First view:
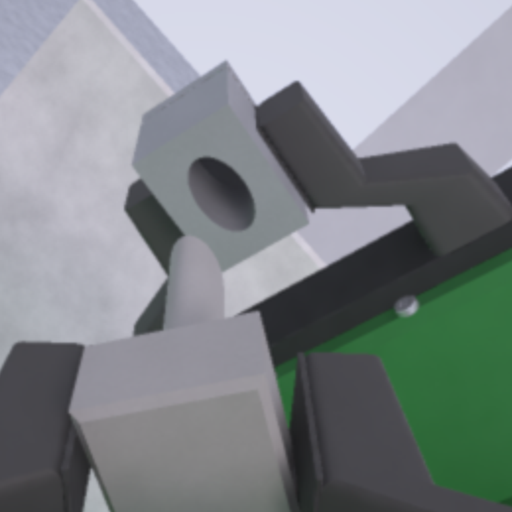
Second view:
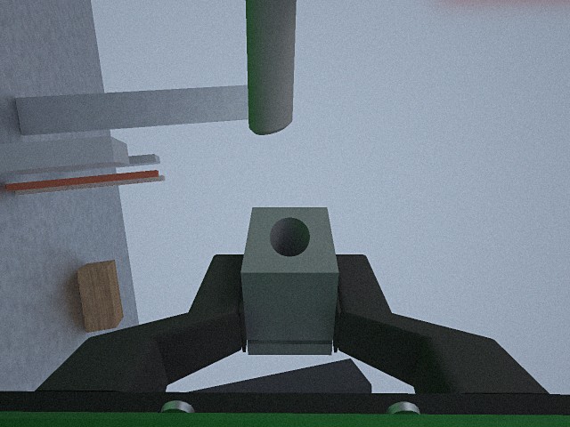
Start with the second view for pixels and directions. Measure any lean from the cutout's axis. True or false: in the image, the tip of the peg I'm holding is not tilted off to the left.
False
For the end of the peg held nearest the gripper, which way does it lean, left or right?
right
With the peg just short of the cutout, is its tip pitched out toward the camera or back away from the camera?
Out toward the camera
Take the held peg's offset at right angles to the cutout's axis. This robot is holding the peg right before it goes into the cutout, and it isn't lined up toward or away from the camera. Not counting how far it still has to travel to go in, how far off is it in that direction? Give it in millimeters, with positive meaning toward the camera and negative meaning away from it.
-1.5 mm
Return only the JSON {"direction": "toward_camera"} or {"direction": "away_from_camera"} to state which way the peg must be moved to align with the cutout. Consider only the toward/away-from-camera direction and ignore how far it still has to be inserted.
{"direction": "toward_camera"}
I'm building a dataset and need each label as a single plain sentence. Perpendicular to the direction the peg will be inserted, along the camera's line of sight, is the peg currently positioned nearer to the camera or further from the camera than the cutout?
It is positioned further from the camera.
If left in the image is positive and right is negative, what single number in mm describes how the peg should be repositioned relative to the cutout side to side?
-3.9 mm
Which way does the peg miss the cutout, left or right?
left
